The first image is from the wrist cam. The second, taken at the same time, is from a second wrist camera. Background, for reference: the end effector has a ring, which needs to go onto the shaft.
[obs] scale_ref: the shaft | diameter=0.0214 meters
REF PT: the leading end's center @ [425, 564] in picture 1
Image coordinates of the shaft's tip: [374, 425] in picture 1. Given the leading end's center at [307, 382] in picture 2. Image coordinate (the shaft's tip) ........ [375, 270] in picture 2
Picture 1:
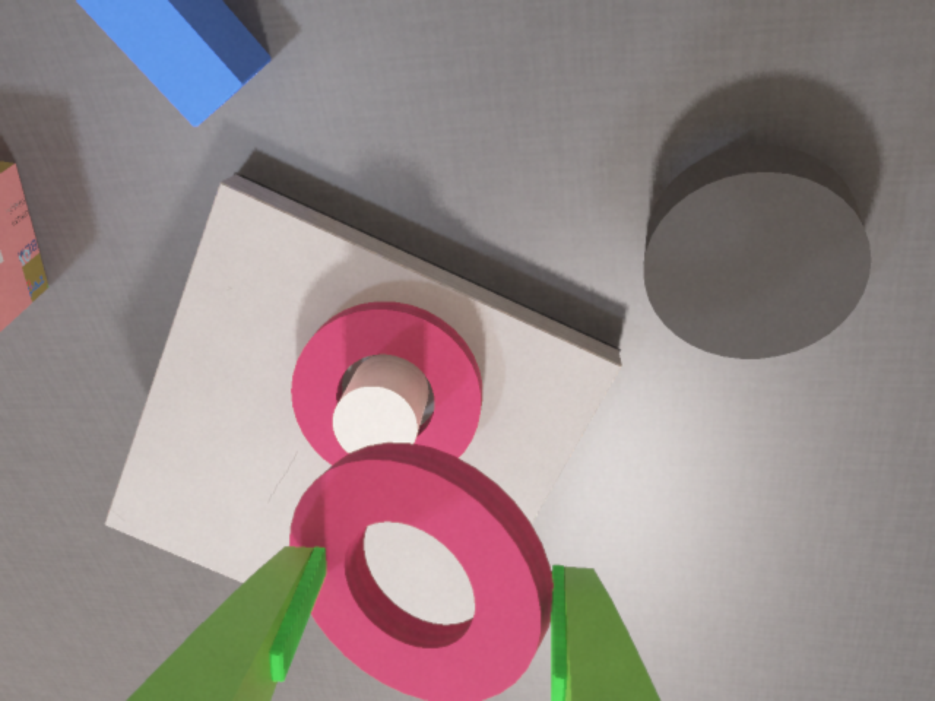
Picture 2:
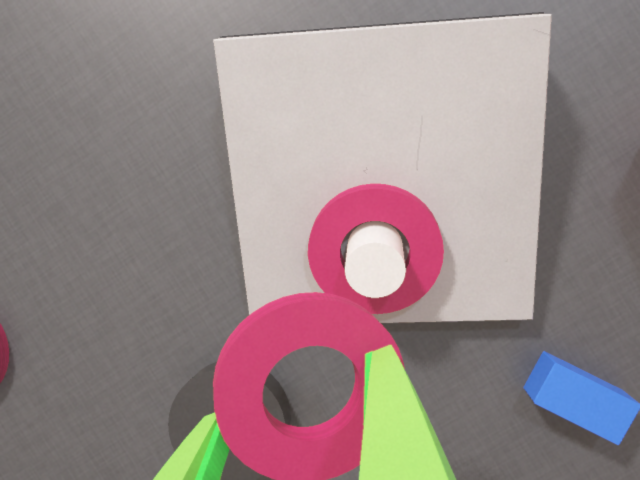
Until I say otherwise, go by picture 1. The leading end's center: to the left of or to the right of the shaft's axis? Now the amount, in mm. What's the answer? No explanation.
20 mm right
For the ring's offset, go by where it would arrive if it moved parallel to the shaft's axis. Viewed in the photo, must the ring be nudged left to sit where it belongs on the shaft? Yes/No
Yes
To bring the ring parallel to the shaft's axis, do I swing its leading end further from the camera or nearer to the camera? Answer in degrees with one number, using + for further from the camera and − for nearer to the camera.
7
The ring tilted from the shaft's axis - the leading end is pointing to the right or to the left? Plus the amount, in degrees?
18° right
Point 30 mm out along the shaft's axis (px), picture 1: [349, 485]
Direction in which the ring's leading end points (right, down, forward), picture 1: [0.41, -0.35, 0.84]
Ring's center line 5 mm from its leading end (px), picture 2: [311, 389]
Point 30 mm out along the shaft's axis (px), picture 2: [375, 310]
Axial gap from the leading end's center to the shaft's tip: 57 mm
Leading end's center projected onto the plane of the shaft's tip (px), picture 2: [323, 291]
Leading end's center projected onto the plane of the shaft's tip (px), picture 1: [455, 431]
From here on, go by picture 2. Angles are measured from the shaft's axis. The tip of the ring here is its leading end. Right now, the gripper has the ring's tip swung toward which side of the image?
Left
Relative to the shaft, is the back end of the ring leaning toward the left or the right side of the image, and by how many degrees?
Toward the right side, 15 degrees
